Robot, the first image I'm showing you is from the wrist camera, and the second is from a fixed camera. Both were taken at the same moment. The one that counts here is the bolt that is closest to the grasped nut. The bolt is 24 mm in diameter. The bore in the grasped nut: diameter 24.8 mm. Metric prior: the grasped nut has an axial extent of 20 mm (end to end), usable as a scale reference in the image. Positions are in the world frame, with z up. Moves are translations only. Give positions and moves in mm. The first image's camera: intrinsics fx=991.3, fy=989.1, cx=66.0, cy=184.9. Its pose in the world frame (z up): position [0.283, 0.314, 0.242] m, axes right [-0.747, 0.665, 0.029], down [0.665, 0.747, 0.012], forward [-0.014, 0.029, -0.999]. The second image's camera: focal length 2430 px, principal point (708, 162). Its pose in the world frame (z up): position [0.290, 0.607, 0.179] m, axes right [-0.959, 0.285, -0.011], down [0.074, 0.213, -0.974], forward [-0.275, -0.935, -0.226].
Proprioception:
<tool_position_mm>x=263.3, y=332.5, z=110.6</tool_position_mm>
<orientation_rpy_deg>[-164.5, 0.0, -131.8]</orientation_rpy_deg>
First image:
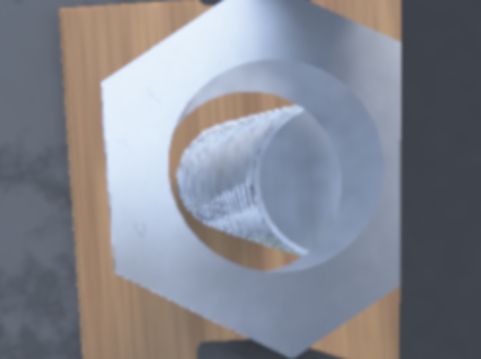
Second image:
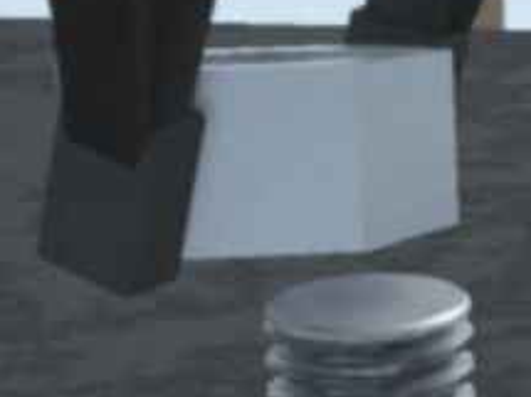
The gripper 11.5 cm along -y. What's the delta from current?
x=0.0, y=-115.0, z=0.0
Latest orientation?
[-164.5, 0.0, -131.8]
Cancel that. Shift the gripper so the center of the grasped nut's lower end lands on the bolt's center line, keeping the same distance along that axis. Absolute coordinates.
x=253.0, y=341.5, z=110.6
